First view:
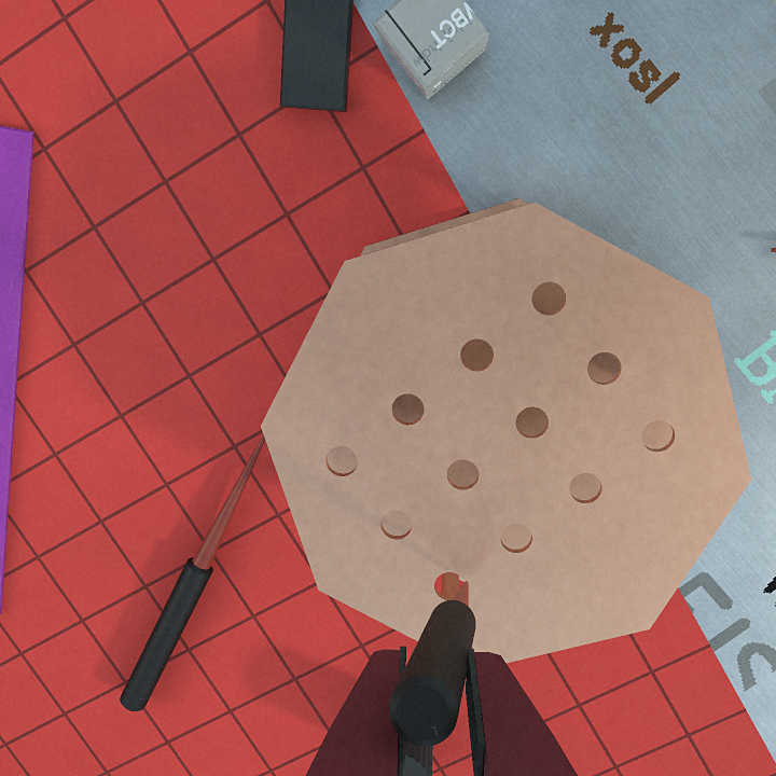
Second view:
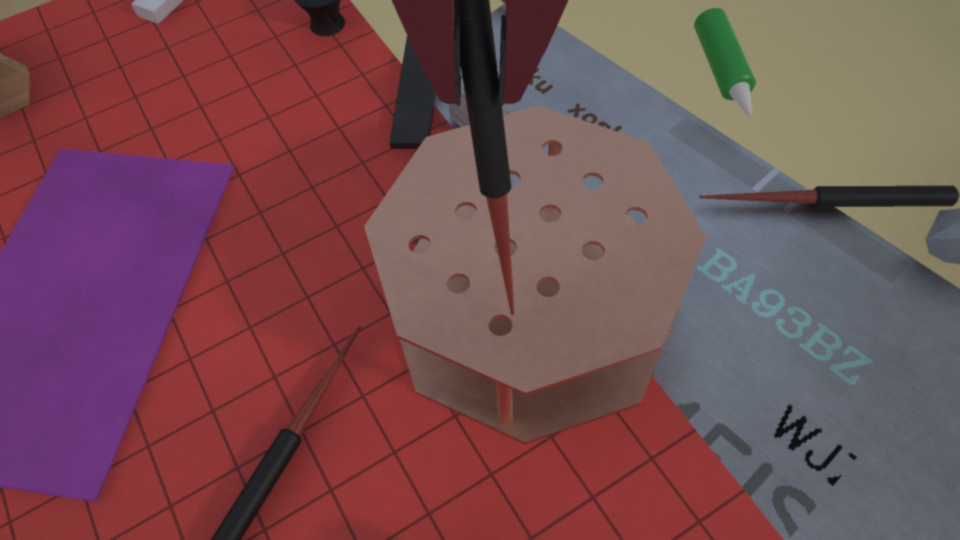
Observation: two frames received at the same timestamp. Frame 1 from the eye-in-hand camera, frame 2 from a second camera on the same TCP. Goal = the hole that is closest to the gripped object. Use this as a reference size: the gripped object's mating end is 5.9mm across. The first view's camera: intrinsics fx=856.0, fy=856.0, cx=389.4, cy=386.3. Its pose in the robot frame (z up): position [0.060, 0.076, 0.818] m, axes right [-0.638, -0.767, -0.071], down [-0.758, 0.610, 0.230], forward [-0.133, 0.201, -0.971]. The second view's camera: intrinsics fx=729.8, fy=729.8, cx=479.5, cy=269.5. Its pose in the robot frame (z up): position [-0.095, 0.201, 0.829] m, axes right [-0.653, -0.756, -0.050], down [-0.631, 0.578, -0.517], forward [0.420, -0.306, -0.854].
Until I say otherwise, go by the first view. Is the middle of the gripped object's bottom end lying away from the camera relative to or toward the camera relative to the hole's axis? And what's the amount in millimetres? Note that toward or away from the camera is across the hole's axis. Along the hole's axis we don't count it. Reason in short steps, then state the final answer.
The first view: leading end at (466, 583), hole at (449, 586)
The second view: leading end at (512, 313), hole at (500, 325)
Let g be the gap along the axis, d the offset away from the first view's camera, and s the offset to the right in the first view
s ≈ 4.0 mm
In the first view it looks -0.8 mm out along the axis: 0.44 g + 0.9 d - 0.02 s = -0.8
In the second view it looks 3.2 mm out along the axis: 0.45 g - 0.89 d + 0.01 s = 3.2
Solving: g = 2.8 mm, d = -2.2 mm
Answer: Toward, 2.2 mm
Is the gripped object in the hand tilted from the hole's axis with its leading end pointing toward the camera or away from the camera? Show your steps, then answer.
If it were straight, the gripped object would be seen about 26° from end-on
It's seen about 9° from end-on
Its tail end leans 26 - 9 = 17° toward the camera, so its leading end points away from the camera
Answer: Away
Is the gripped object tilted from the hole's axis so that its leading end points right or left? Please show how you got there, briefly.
Leading end at (466, 583)
50 mm back along its center line: (451, 626)
If it were straight, that would be at (470, 707)
The difference has a component of 17.5 px left
At about 5.51 px/mm, that's 17.5 / 5.51 = 3.2 mm
Its tail end leans asin(3.2 / 50) = 4° that way, so its leading end points right
Answer: Right
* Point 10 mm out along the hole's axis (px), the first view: (449, 606)
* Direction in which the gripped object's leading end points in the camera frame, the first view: [0.14, 0.07, 0.99]
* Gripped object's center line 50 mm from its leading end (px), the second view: (494, 180)
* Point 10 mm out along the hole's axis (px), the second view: (499, 309)
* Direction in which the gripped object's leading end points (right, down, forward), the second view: [0.13, 0.74, 0.66]
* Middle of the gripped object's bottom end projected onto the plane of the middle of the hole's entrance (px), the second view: (512, 318)
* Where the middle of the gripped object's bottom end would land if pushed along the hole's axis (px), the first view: (466, 578)
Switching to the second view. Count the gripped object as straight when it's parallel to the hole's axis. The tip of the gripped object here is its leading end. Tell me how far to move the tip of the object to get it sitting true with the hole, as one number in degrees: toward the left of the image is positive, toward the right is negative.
4°
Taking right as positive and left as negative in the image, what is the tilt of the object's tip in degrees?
4°
